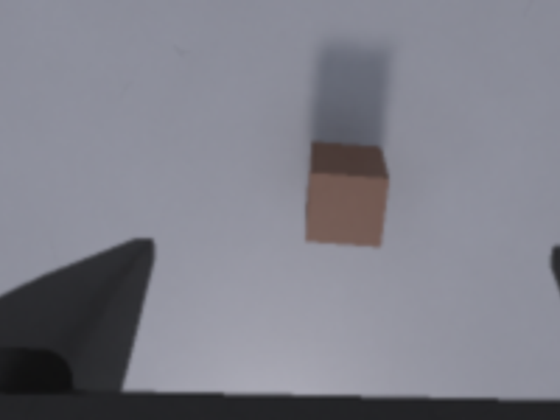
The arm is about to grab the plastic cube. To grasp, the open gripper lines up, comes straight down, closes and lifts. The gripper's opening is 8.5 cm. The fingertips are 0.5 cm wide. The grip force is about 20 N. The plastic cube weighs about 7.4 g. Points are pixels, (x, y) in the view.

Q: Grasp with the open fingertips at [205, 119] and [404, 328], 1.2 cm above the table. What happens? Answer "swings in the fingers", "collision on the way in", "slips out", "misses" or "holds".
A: slips out
